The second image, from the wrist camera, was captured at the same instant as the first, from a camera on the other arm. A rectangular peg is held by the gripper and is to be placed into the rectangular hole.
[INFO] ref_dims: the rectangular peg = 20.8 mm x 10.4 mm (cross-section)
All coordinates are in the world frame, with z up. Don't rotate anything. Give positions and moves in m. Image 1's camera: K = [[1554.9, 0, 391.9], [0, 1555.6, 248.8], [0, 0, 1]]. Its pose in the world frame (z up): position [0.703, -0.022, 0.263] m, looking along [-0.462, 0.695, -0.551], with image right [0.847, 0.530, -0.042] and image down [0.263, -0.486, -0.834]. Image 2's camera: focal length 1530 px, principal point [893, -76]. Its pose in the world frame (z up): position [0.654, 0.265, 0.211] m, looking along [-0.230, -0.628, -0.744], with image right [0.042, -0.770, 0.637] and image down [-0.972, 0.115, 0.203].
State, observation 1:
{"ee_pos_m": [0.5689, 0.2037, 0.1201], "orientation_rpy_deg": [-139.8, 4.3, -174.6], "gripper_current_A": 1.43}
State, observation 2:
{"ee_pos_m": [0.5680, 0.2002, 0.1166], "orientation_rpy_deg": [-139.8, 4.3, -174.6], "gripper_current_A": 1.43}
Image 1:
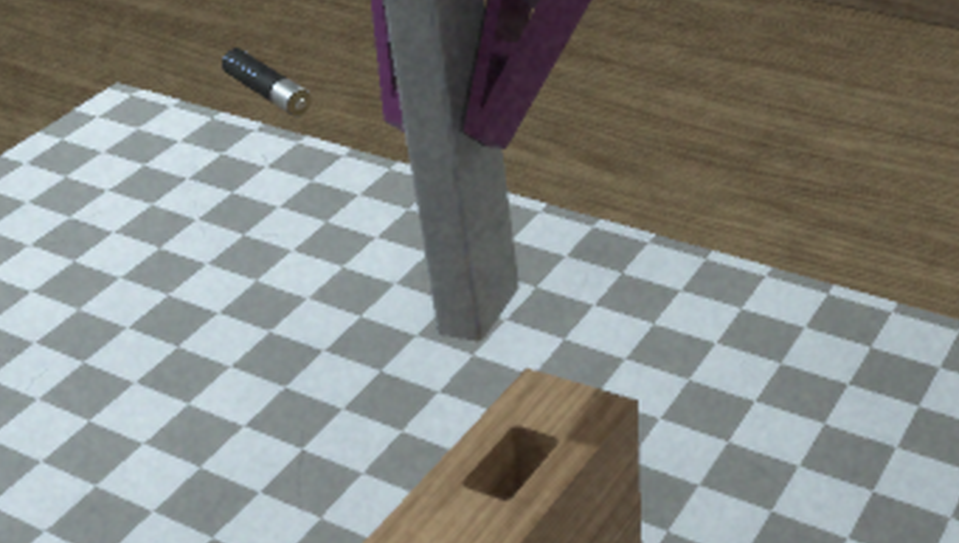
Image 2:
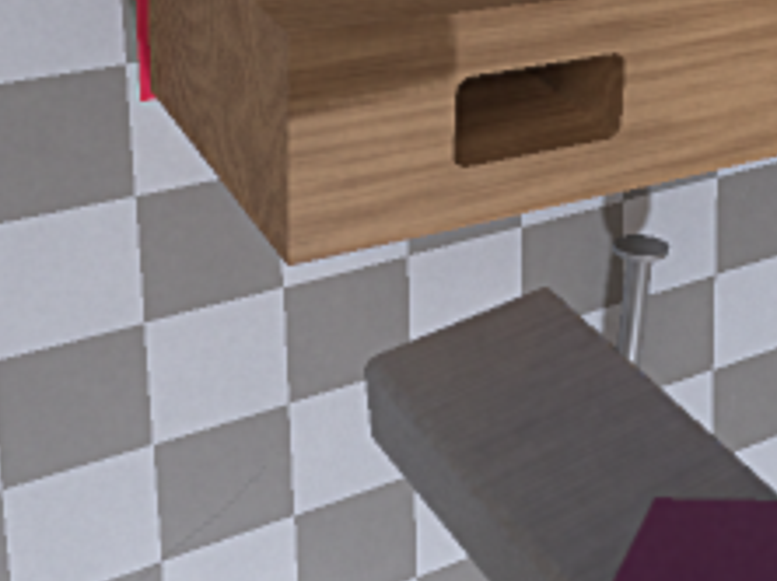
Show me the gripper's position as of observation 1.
[0.5689, 0.2037, 0.1201]
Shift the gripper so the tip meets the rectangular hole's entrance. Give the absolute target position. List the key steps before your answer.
Now at [0.5680, 0.2002, 0.1166]
Move by [0.0179, -0.0189, -0.0196]
x: 0.5680 + 0.0179 = 0.5859
y: 0.2002 - 0.0189 = 0.1813
z: 0.1166 - 0.0196 = 0.0970
So: [0.5859, 0.1813, 0.0970]
